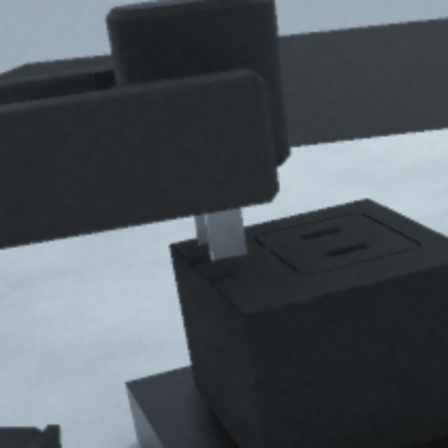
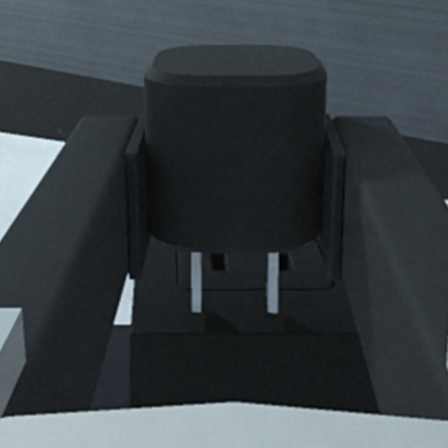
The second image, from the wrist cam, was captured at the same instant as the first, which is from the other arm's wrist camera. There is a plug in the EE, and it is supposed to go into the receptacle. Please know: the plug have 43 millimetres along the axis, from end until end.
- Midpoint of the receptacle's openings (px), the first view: [333, 241]
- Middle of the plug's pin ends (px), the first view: [221, 249]
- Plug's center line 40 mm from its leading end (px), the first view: [189, 16]
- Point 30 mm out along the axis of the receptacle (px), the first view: [314, 72]
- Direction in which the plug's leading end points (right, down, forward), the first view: [0.11, 0.90, 0.43]
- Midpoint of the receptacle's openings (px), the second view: [251, 261]
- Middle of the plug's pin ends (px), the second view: [234, 305]
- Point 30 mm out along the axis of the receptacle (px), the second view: [258, 112]
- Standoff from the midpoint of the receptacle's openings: 1.7 mm
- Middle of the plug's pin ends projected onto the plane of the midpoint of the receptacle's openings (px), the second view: [234, 314]
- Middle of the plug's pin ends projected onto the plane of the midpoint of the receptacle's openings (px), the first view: [223, 258]
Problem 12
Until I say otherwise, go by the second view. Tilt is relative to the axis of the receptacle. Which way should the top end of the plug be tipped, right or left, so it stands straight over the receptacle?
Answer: It should be tipped right.
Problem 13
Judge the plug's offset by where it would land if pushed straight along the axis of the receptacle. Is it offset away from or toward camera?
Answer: Toward
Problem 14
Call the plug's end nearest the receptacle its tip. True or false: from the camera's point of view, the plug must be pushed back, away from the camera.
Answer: True
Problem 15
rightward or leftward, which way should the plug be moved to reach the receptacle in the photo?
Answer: rightward
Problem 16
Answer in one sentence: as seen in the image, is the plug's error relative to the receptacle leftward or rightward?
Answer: Its error is leftward.
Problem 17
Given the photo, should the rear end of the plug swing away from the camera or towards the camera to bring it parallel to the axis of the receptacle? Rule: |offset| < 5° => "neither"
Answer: neither
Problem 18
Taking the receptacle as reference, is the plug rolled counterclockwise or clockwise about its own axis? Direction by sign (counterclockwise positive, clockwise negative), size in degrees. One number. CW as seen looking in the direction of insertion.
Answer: -5
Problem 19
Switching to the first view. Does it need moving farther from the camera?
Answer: Yes.
